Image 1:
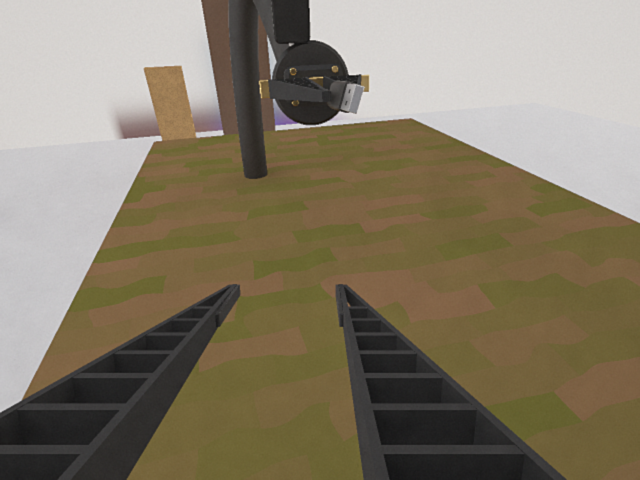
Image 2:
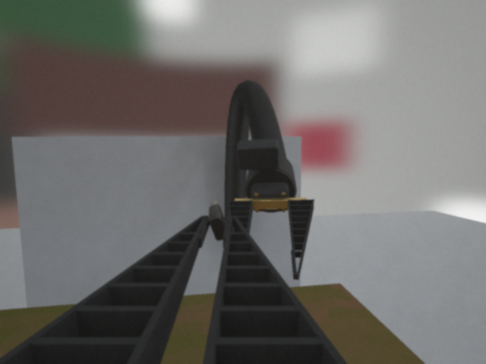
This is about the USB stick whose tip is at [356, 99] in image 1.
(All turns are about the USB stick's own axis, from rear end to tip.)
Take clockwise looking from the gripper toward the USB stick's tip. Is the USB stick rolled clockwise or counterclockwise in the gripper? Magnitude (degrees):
Counterclockwise, 18.6°

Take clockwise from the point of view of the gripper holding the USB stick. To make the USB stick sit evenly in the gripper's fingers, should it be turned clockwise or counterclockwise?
Clockwise

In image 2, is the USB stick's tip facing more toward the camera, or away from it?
Away

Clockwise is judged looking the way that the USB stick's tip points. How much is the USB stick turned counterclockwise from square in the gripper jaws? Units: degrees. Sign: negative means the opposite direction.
18.6

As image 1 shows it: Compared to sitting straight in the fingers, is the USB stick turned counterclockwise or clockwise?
Clockwise
